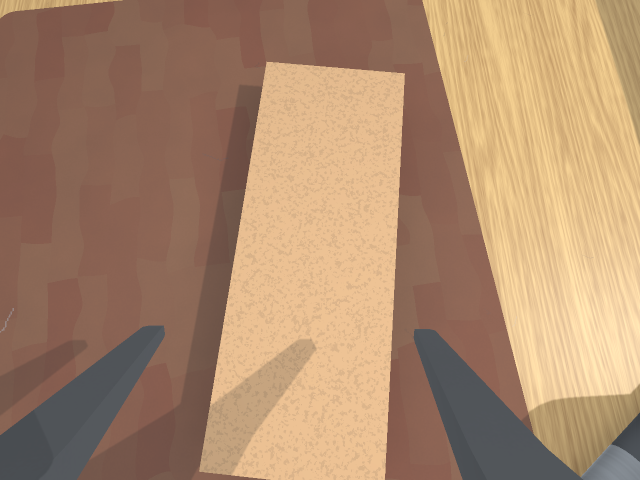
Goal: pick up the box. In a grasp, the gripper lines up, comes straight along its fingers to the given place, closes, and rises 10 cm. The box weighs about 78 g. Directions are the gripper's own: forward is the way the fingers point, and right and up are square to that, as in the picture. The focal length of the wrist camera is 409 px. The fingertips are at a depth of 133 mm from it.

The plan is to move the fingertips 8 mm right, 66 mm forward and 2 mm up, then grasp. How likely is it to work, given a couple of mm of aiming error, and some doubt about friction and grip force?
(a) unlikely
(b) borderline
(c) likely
c
